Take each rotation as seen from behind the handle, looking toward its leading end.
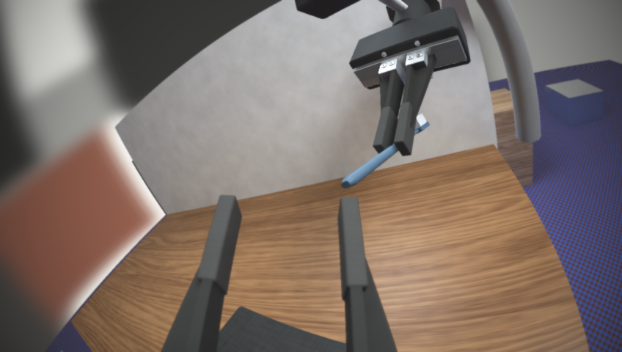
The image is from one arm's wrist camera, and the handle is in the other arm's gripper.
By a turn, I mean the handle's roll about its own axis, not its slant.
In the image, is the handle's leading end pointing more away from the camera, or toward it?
Toward
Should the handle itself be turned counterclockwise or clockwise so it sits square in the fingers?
Counterclockwise
